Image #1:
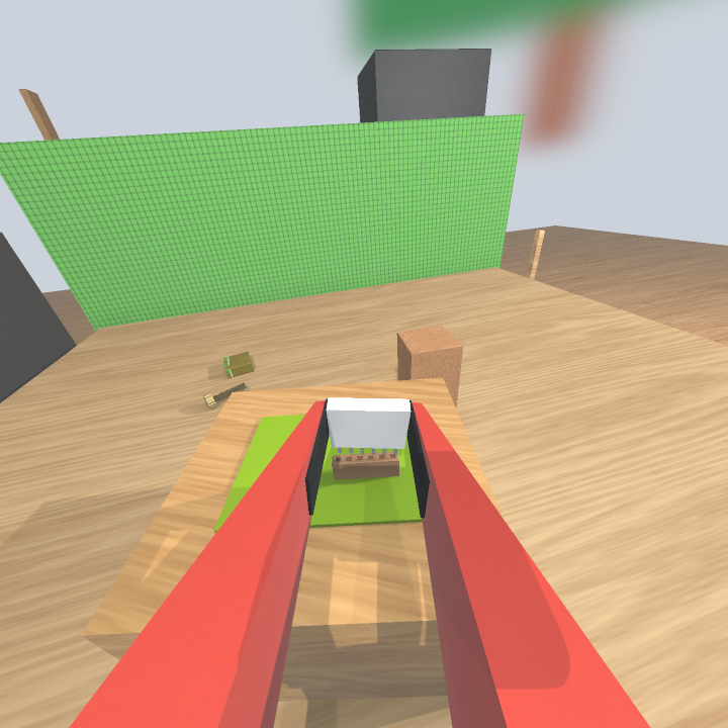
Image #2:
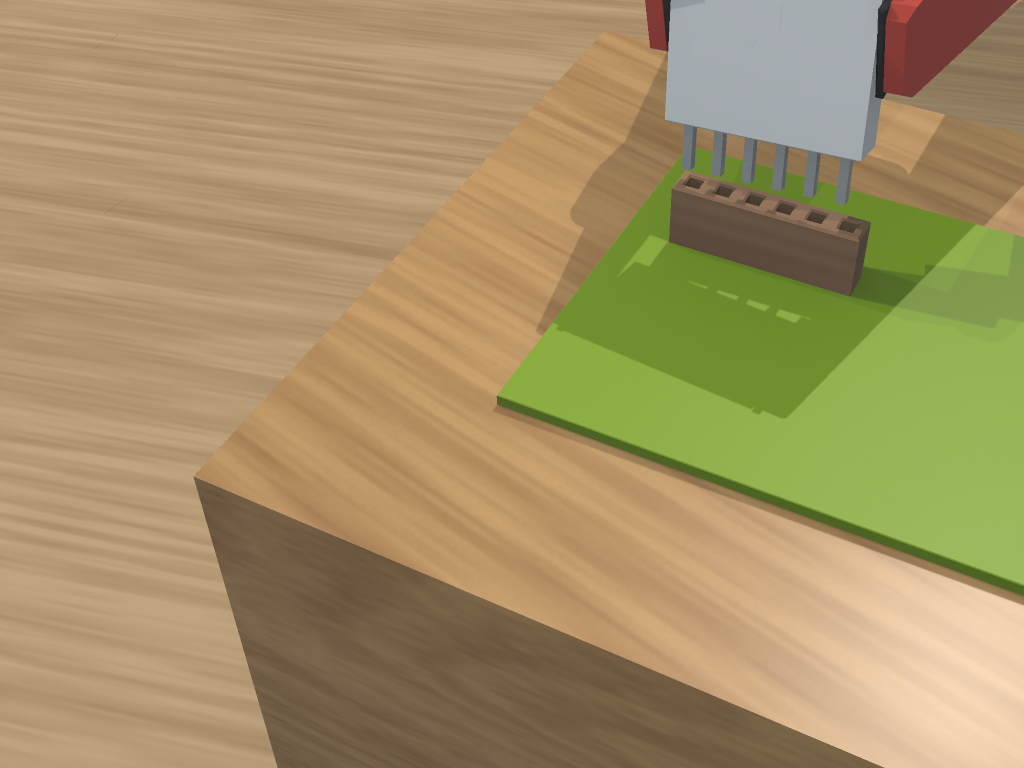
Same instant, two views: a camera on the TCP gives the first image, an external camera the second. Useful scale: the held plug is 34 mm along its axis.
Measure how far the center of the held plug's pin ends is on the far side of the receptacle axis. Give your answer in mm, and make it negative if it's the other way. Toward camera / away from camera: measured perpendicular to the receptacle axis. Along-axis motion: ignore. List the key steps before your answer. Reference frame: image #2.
Image #2: leading end at x=762, y=184, receptacle at x=769, y=203
Image #1: leading end at x=367, y=452, receptacle at x=365, y=457
Let g be the gap along the axis, d the offset away from image #2's camera, and s the offset to the right in image #2
s ≈ -1.4 mm
In image #2 it looks 2.8 mm out along the axis: 0.8 g + 0.6 d = 2.8
In image #1 it looks 2.0 mm out along the axis: 0.66 g - 0.74 d - 0.17 s = 2.0
Solving: g = 3.2 mm, d = 0.4 mm
=> +0.4
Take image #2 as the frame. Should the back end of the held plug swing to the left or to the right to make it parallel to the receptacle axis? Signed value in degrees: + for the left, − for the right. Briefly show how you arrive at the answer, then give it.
Leading end at x=762, y=184
20 mm back along its center line: x=774, y=59
If it were straight, that would be at x=775, y=72
The difference has a component of 2.3 px to the left
At about 6.95 px/mm, that's 2.3 / 6.95 = 0.3 mm
Its back end leans asin(0.3 / 20) = 1° that way, so its leading end points to the right
=> -1
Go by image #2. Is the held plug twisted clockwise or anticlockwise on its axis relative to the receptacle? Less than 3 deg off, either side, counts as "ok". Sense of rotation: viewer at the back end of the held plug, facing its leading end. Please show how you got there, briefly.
Across its leading end, its midline runs from x=683, y=166 to x=846, y=203
Matched to the receptacle, that would run from x=682, y=167 to x=847, y=201
So it's rolled about 2° clockwise
=> ok
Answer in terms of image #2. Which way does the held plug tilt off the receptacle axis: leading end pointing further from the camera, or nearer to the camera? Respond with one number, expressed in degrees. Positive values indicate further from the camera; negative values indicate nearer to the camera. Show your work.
If it were straight, the held plug would be seen about 54° from end-on
It's seen about 65° from end-on
Its back end leans 65 - 54 = 11° further from the camera, so its leading end points nearer to the camera
=> -11
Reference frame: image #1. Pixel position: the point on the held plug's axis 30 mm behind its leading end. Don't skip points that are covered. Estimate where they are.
x=368, y=410
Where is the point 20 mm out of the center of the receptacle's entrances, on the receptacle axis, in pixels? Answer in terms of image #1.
x=361, y=425
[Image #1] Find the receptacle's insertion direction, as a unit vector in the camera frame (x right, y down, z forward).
[0.08, 0.85, 0.52]
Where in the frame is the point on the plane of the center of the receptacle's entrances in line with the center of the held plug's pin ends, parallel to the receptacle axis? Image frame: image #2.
x=761, y=200
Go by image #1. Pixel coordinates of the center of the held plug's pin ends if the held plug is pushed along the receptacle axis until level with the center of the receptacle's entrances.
x=368, y=457
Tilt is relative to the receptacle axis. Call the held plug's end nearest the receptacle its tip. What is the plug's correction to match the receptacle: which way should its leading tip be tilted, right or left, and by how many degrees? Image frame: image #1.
Right, 4 degrees
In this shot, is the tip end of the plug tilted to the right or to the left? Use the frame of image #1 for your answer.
It's tilted to the left.
